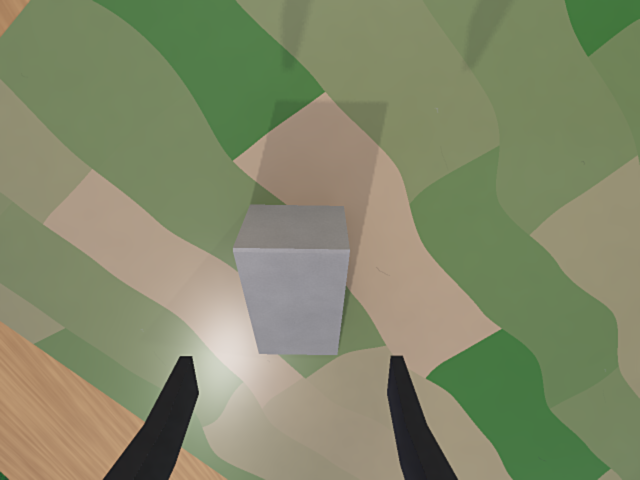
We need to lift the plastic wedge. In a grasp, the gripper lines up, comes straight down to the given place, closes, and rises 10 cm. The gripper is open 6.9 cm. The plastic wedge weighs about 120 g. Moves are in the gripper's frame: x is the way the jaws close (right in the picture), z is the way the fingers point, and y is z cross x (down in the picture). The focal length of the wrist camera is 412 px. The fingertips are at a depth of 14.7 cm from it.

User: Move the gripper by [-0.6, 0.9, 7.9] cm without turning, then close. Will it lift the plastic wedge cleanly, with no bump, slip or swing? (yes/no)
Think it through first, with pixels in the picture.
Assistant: Open fingertips: [226, 278] and [354, 278]
Their height above the table: 1.5 cm
Way in: clear.
The fingers overlap it by 2.2 cm from their tips.
Width at the pads: 4.9 cm
Once gripped, the pads press on it head-on.
Weight: about 120 g
Center of mass: [296, 278], 0.0 cm horizontally from the middle of where it's gripped
The pads can hold that.
Answer: yes
